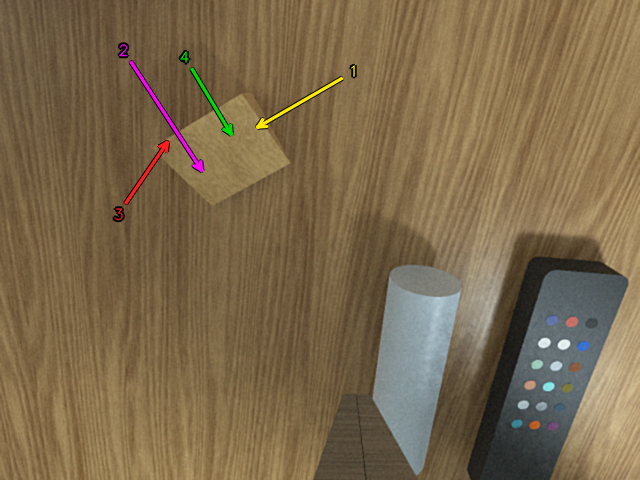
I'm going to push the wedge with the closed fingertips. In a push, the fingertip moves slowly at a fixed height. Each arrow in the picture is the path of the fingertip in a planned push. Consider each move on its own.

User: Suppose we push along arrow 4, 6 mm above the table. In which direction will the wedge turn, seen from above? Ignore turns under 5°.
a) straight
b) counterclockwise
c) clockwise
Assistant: c

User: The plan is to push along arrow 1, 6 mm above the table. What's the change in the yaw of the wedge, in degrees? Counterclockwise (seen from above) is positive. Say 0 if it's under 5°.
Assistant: 0
